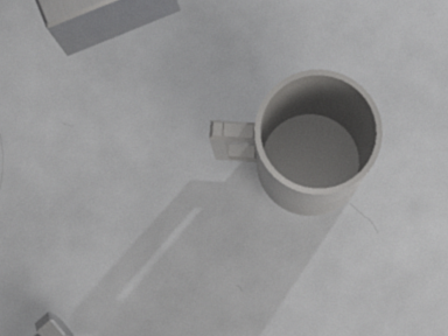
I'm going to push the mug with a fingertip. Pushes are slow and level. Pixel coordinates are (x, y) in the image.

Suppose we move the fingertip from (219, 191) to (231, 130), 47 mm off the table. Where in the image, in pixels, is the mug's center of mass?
(303, 149)

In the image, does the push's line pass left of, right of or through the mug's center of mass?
Left of it

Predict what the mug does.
It slides, and turns clockwise by about 35° (seen from above).
